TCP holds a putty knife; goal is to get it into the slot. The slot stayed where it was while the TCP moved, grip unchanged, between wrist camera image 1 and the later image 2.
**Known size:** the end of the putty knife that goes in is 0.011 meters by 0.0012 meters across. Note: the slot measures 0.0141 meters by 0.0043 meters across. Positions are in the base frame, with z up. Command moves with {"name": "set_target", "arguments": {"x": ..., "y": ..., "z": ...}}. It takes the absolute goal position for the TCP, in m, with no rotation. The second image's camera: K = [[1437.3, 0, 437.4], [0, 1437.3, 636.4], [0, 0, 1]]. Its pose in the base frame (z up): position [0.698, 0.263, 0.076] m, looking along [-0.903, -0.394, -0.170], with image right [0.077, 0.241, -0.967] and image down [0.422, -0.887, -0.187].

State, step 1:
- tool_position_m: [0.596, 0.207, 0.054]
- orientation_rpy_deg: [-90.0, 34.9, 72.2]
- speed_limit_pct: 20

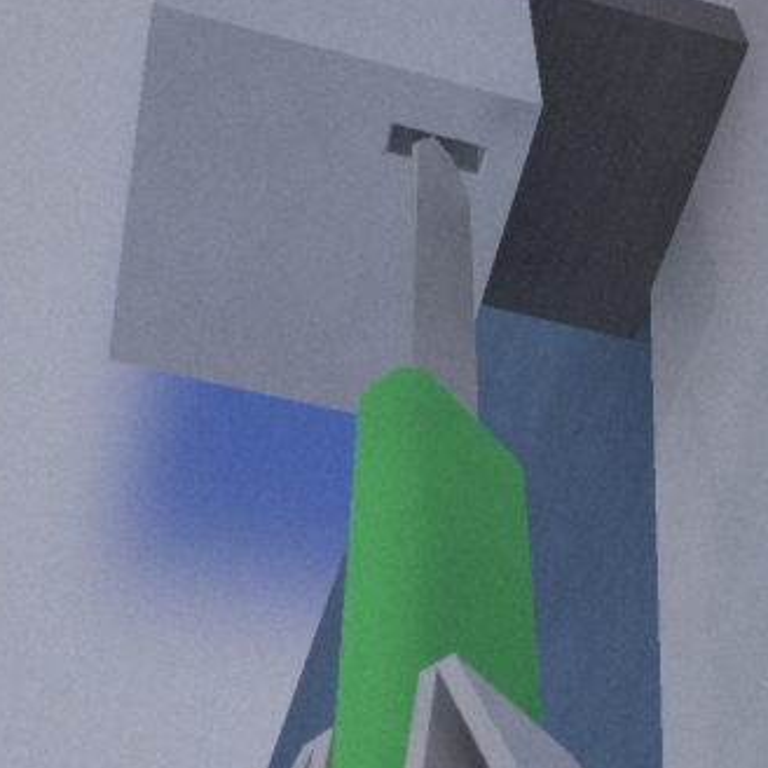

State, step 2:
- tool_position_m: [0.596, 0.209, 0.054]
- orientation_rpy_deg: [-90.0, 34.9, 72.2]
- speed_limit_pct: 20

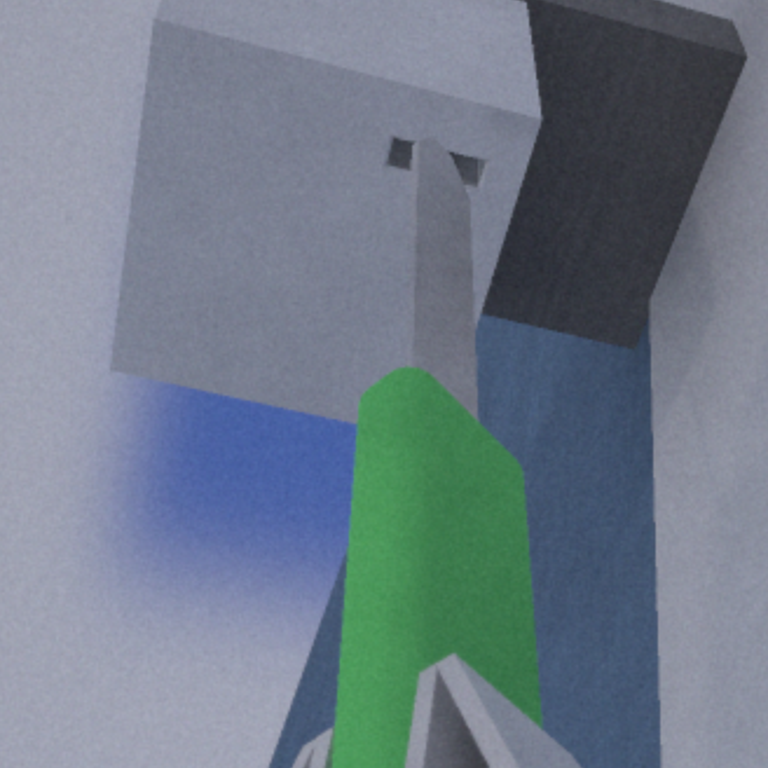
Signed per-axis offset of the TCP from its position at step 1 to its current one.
[0.000, 0.002, 0.000]

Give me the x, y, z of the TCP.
[0.596, 0.209, 0.054]

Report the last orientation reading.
[-90.0, 34.9, 72.2]

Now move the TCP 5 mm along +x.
{"name": "set_target", "arguments": {"x": 0.601, "y": 0.209, "z": 0.054}}
